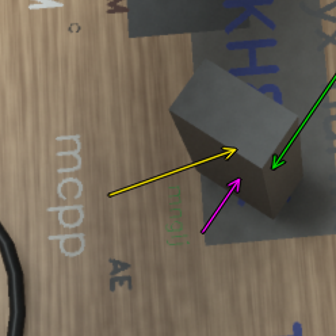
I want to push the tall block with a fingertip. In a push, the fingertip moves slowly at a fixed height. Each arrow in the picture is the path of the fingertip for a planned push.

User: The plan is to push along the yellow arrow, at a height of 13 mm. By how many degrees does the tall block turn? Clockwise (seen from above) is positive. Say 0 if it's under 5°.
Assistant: 33
